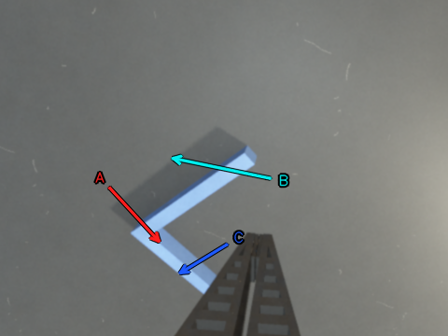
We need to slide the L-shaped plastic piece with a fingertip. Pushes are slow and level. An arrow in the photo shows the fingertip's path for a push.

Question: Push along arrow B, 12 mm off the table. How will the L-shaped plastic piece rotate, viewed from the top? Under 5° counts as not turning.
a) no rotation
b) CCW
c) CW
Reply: b
